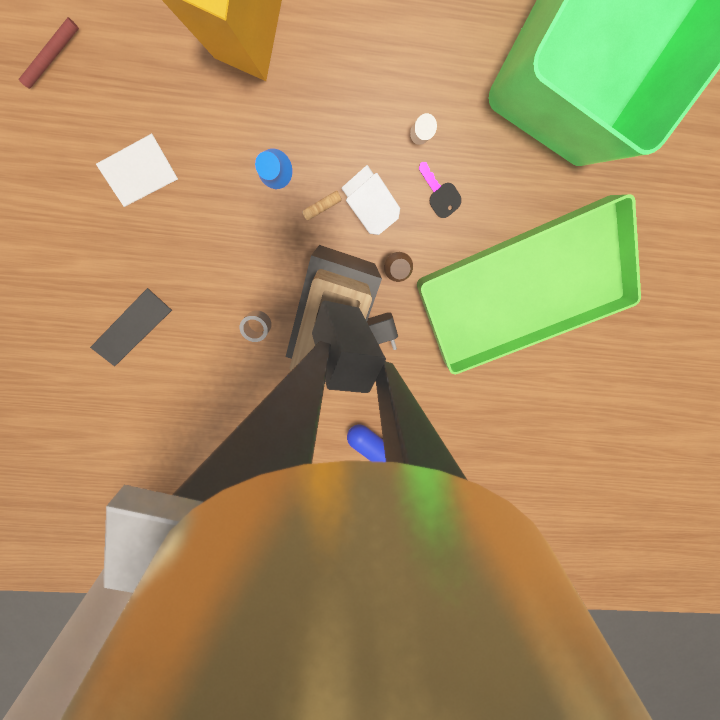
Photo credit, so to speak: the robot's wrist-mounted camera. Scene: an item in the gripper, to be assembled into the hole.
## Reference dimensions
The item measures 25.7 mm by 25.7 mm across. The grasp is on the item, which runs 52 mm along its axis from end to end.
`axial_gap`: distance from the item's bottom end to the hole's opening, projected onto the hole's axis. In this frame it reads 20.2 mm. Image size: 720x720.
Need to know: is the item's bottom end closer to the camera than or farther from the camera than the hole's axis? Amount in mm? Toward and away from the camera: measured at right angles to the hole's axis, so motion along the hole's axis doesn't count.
closer, 0.9 mm

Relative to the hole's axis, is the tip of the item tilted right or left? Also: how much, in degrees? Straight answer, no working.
left, 15°

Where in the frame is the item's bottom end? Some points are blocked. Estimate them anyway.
(335, 321)

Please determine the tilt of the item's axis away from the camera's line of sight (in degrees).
34°

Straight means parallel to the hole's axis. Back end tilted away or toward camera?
away

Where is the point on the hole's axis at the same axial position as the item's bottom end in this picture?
(336, 322)

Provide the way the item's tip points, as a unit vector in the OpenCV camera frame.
[-0.26, -0.63, 0.74]

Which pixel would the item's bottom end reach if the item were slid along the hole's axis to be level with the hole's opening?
(336, 312)

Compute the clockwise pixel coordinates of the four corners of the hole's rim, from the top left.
(323, 289), (361, 301), (349, 335), (313, 325)

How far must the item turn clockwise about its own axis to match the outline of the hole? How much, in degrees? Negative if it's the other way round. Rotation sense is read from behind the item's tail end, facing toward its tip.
-1

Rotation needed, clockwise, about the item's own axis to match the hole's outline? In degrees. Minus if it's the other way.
-1

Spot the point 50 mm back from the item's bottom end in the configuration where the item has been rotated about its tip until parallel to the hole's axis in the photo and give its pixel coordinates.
(332, 352)

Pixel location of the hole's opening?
(337, 313)
